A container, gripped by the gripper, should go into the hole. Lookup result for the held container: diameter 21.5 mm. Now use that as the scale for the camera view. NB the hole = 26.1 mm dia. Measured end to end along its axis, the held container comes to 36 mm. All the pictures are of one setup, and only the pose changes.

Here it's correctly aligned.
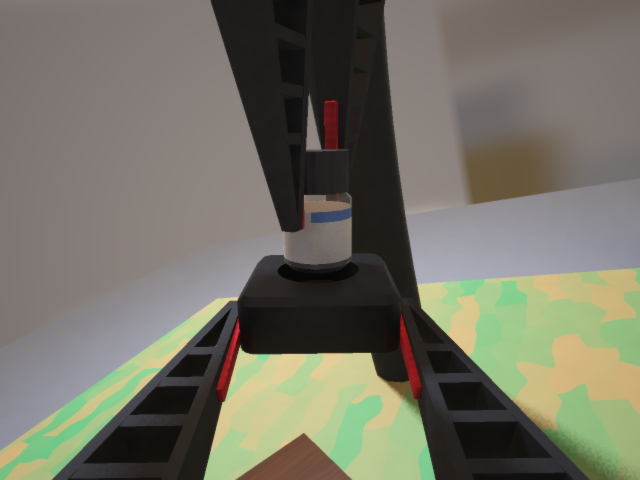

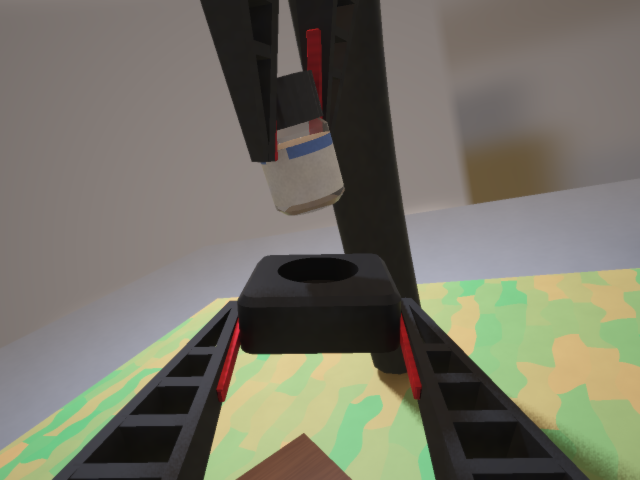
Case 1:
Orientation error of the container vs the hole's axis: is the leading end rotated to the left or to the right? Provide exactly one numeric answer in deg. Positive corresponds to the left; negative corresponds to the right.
-14.6
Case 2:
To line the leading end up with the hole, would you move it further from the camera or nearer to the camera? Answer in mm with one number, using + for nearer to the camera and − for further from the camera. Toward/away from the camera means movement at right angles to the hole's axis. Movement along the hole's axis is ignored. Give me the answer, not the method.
-2.6
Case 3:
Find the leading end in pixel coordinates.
(312, 204)
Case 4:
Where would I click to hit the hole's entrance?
(318, 269)
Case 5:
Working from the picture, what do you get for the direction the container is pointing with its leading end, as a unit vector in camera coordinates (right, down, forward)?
[0.27, 0.90, 0.34]

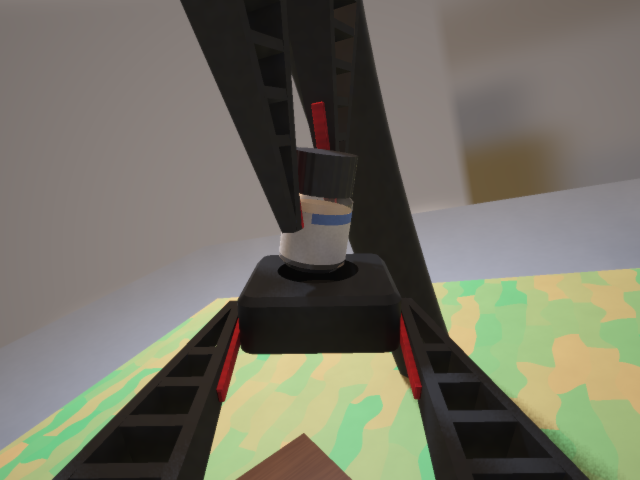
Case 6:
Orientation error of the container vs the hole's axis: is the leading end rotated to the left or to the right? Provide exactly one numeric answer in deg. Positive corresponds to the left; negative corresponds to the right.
7.9
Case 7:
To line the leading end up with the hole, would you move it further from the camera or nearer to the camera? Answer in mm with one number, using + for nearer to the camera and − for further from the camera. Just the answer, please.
1.9
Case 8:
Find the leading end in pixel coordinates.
(311, 263)
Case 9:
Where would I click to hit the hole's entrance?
(318, 269)
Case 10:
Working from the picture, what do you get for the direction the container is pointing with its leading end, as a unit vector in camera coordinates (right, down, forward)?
[-0.12, 0.95, 0.30]
